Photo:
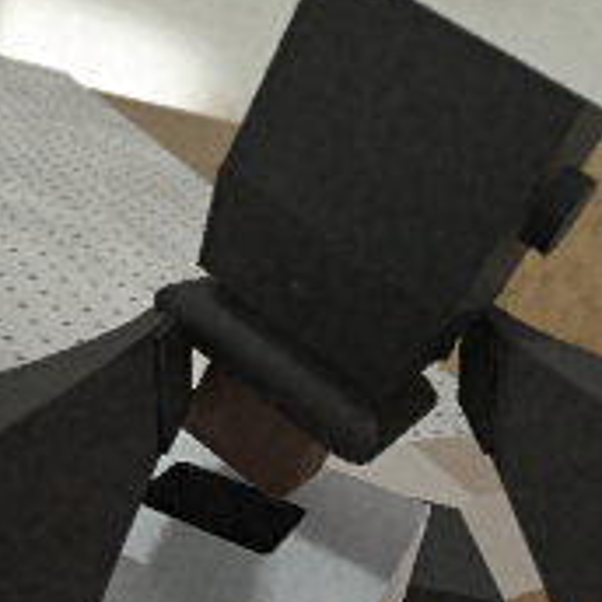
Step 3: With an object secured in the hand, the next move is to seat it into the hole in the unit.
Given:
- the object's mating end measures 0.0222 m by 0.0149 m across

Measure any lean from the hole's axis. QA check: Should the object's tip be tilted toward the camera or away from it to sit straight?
The tip should be tilted 6° toward the camera.
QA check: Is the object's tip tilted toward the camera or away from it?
The tip is tilted 6° away from the camera.
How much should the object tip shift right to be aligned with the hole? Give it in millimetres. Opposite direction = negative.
-2.4
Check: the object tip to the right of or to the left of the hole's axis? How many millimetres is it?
2.4 mm right
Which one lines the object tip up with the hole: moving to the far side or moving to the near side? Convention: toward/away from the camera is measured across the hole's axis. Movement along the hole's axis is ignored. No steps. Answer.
near side
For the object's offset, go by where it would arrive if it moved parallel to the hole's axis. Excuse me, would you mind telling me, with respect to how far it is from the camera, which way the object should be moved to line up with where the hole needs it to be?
Nearer the camera
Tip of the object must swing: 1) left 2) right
2
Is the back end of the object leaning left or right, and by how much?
Right, 15°
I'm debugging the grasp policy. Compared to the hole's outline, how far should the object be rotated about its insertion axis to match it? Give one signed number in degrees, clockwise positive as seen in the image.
-5°
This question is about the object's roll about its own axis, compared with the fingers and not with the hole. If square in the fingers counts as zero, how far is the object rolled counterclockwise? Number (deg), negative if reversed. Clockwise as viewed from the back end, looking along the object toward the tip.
-28
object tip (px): (247, 451)
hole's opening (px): (221, 504)
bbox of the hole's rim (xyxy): [134, 462, 303, 553]
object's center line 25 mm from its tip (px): (314, 333)
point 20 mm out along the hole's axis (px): (245, 392)
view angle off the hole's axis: 60 degrees
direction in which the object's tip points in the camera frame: [-0.46, 0.80, 0.38]
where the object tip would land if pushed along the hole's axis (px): (242, 476)
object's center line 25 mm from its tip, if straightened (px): (278, 314)
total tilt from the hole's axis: 16 degrees
